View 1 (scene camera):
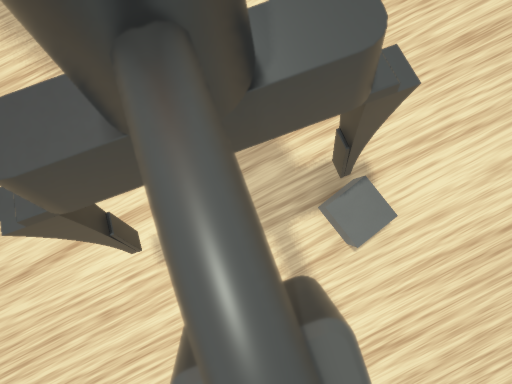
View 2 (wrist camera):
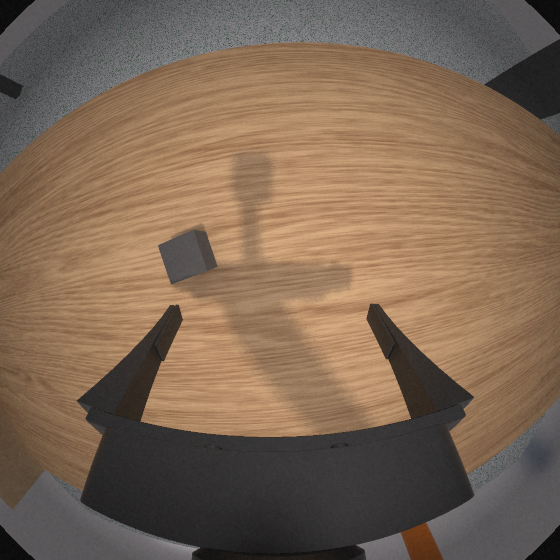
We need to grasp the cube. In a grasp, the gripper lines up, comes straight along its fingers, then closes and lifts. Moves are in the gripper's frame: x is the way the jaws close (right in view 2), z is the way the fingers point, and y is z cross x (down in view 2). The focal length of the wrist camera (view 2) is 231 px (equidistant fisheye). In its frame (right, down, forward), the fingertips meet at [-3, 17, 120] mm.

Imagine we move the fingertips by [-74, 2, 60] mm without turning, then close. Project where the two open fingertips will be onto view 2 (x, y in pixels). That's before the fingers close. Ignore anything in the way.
[129, 268] and [244, 266]

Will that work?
Yes

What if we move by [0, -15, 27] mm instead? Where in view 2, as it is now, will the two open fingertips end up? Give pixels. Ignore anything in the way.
[190, 265] and [357, 264]

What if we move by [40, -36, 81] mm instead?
[259, 210] and [384, 215]

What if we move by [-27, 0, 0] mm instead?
[141, 310] and [321, 312]

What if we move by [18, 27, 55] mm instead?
[232, 298] and [359, 297]

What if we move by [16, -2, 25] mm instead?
[217, 287] and [378, 285]

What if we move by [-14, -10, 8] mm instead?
[160, 290] and [344, 289]

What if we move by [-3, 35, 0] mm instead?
[190, 355] and [351, 354]
